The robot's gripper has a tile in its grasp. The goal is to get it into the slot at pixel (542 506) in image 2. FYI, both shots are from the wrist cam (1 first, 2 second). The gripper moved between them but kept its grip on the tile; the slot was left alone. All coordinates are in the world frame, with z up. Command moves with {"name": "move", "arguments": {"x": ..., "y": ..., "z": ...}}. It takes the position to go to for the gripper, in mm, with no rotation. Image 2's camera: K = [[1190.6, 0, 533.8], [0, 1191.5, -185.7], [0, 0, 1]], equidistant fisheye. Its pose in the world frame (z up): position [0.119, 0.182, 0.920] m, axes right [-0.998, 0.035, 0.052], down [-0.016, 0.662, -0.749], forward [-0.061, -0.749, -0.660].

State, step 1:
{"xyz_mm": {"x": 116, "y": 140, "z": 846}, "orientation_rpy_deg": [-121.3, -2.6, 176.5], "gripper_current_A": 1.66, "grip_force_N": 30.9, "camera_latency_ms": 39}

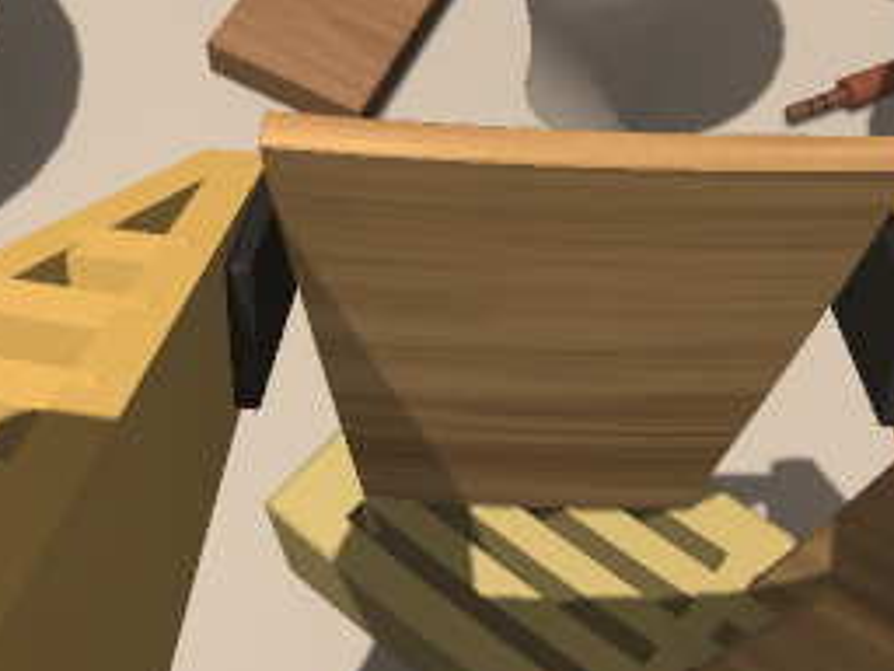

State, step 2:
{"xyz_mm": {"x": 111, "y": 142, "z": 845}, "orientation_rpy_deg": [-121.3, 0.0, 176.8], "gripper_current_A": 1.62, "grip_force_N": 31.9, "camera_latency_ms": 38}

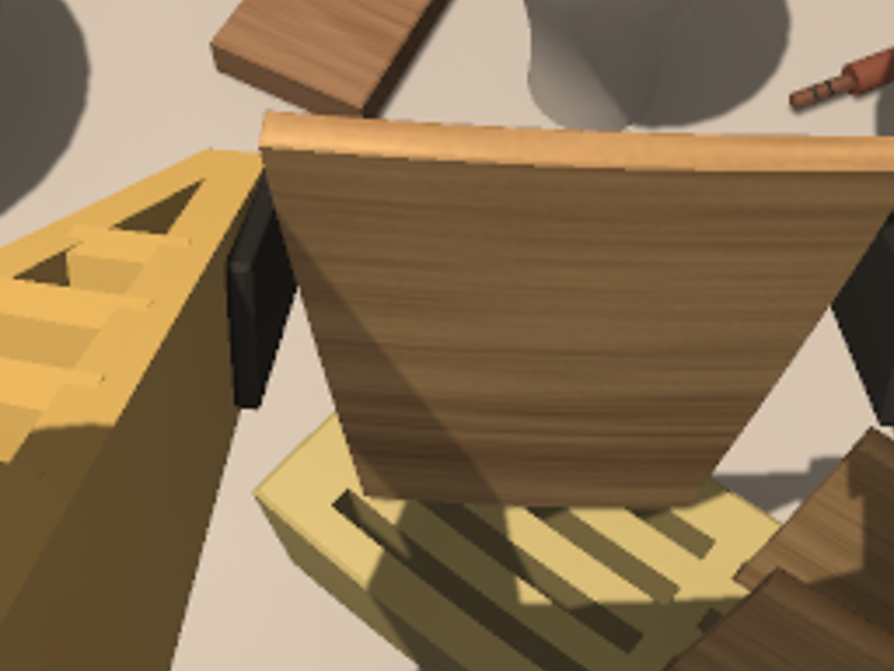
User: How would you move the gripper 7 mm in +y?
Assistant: {"name": "move", "arguments": {"x": 111, "y": 149, "z": 845}}
